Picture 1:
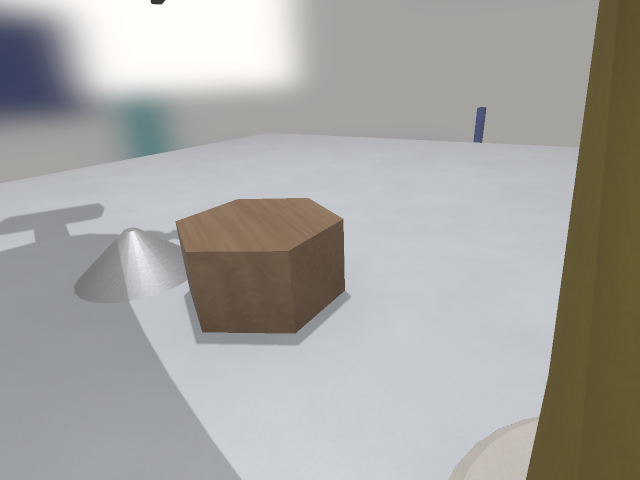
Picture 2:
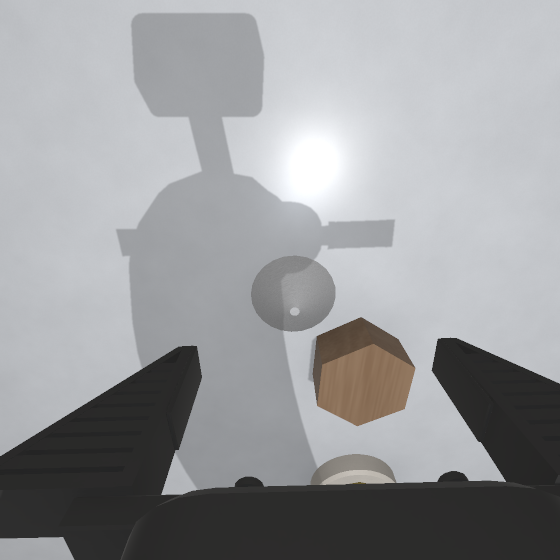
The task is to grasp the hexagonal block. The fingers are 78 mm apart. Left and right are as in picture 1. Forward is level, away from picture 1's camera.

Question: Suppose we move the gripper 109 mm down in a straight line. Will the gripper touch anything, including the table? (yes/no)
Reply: no
